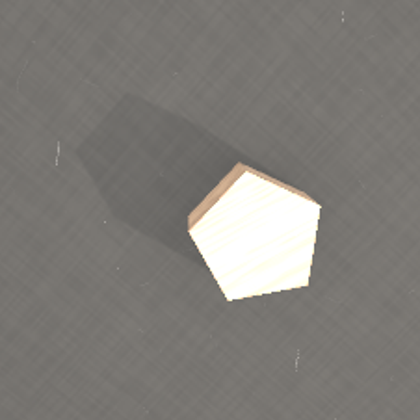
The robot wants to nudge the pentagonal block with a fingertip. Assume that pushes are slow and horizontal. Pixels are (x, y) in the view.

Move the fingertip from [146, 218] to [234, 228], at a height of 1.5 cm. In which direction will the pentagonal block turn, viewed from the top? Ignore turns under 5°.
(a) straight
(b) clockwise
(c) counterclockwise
a
